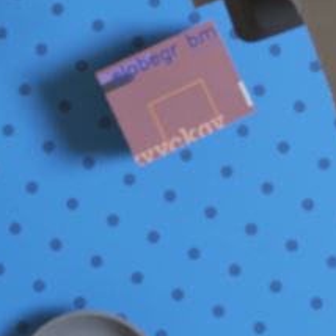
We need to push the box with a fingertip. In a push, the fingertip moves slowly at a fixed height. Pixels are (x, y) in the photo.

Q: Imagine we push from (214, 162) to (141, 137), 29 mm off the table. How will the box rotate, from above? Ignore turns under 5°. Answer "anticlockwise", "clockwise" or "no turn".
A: clockwise
